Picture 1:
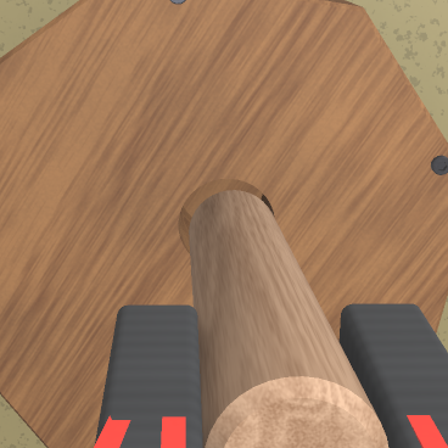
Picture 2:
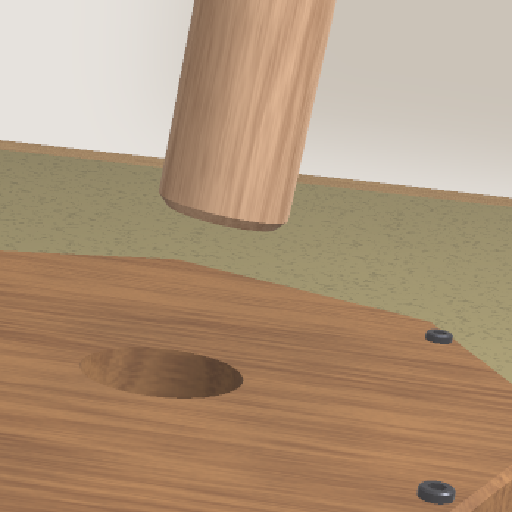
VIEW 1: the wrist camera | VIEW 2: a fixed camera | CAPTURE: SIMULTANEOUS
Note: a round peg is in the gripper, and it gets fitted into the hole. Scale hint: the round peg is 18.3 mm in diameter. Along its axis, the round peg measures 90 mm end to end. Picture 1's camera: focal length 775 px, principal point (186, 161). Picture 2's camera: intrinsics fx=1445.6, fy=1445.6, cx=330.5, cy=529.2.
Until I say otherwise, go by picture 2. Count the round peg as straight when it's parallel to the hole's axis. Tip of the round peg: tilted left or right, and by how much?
Left by 6°
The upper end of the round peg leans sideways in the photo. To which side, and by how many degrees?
Right, 6°
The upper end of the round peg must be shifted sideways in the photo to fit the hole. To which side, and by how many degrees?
Left, 6°
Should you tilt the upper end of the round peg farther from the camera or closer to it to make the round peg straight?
closer
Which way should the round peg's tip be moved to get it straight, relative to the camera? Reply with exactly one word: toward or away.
away
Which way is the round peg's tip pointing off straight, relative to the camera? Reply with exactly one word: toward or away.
toward
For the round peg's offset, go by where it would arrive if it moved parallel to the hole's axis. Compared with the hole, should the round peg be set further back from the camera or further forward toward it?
Further forward
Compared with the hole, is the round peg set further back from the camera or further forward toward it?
Further back
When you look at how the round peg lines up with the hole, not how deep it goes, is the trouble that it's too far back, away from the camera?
Yes
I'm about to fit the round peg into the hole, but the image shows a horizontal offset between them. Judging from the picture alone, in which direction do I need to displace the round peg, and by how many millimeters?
Left, 6.3 mm.
